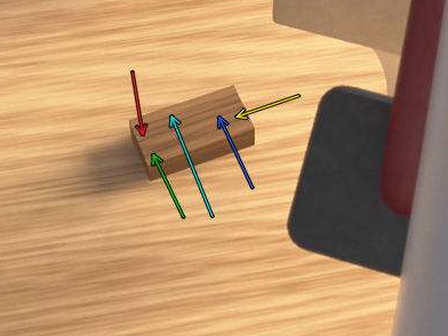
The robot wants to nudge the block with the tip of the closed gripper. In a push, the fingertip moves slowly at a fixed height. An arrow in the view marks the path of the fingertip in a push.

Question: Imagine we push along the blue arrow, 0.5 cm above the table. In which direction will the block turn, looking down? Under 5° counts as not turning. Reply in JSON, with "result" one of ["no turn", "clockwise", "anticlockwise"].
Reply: {"result": "anticlockwise"}
